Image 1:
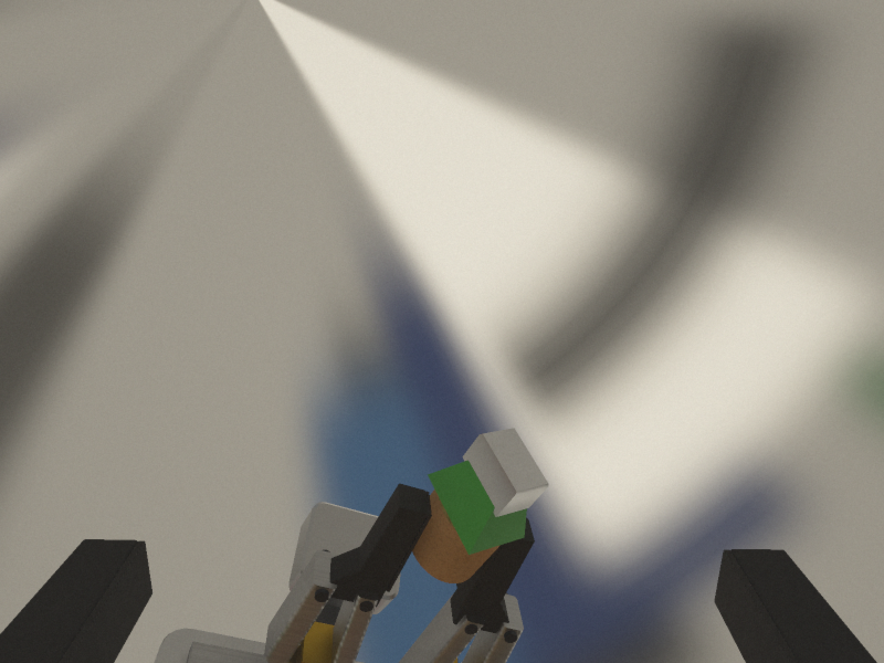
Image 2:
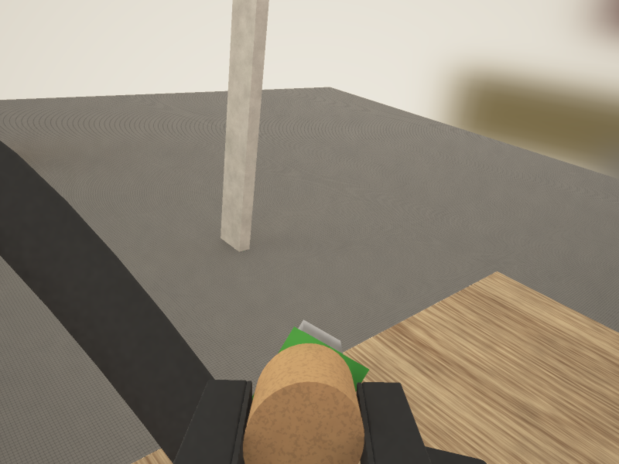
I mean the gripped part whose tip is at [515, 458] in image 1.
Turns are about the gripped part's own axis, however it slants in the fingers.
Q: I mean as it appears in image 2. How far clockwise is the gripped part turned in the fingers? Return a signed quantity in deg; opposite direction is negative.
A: 29
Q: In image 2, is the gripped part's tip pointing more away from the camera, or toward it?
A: Away
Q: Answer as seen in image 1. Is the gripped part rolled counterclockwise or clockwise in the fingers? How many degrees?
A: Counterclockwise, 29 degrees
